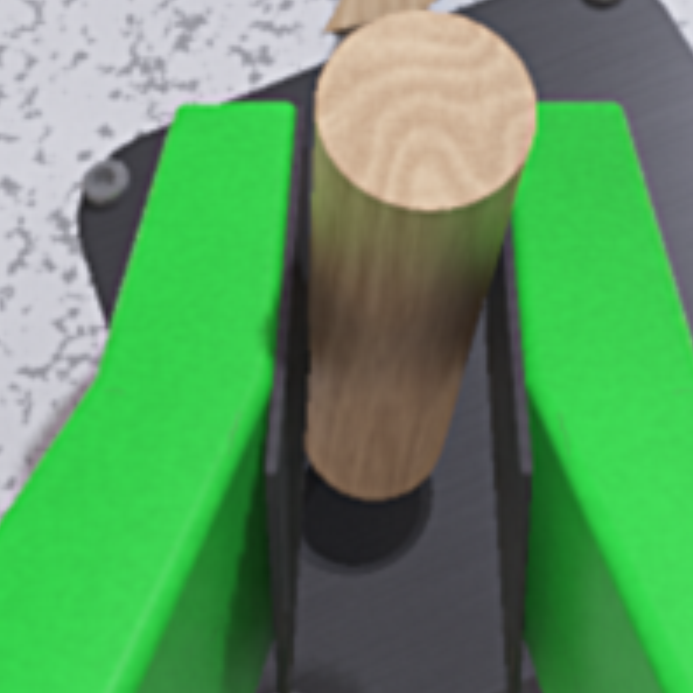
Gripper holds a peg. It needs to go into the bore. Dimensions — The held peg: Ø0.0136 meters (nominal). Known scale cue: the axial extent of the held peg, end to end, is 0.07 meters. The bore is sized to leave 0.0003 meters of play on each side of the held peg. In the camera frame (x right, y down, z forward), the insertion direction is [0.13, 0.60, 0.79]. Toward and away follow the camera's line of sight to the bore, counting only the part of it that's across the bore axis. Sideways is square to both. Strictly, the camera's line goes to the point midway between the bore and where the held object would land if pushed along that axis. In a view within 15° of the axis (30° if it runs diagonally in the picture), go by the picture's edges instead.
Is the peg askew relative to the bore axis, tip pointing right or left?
Left
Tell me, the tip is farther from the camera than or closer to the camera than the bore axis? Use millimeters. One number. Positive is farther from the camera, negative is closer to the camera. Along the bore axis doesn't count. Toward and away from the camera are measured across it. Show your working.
Tip at [374, 426], bore at [355, 497]
Gap along the axis ≈ 27.9 mm
Pushed straight in, it lands at [411, 531]
Its miss has a component of 52.8 px closer to the camera
Scale that way ≈ 8.82 px/mm
Offset = 52.8 / 8.82 = 6.0 mm
=> -6.0
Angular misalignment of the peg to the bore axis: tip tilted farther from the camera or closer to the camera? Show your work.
Tip at [374, 426]
50 mm back along its center line: [406, 227]
If it were straight, that would be at [276, 152]
The difference has a component of 108.4 px closer to the camera
At about 11.8 px/mm, that's 108.4 / 11.8 = 9.2 mm
Its back end leans asin(9.2 / 50) = 11° that way, so its tip points farther from the camera
=> Farther
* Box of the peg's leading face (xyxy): [303, 357, 445, 498]
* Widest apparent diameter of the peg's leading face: 142 px
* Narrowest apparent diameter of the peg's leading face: 140 px
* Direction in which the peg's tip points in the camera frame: [-0.06, 0.50, 0.87]
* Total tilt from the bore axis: 13°
